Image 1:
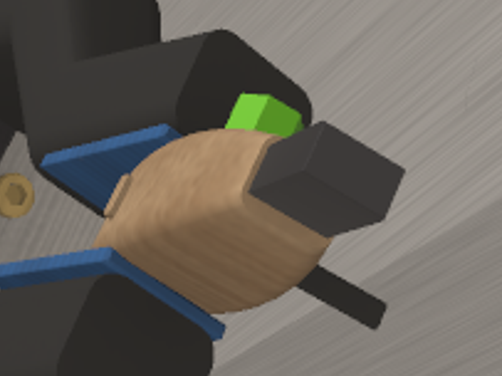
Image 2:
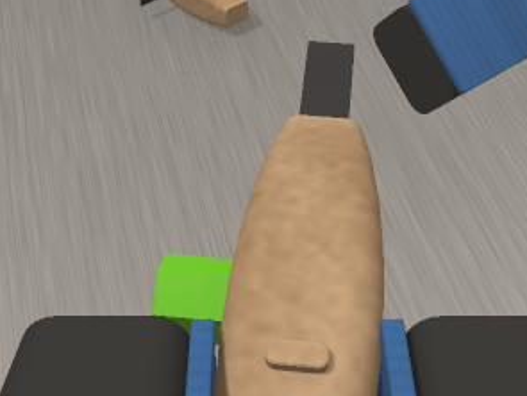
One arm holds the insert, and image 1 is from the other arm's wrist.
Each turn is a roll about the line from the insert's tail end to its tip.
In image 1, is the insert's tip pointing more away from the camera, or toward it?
Toward
